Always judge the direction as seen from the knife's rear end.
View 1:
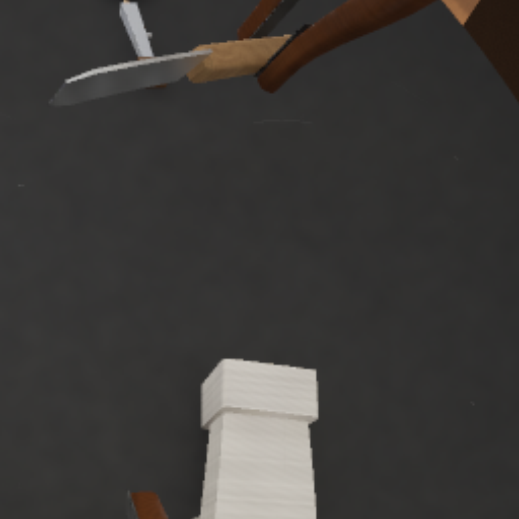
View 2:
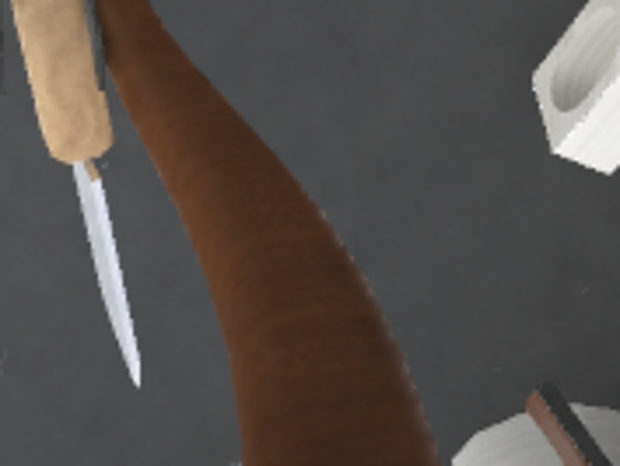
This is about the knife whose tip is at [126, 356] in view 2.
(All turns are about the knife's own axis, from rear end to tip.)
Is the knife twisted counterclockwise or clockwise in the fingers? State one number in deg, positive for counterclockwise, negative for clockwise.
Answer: 9
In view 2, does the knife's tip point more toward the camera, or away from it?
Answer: Away
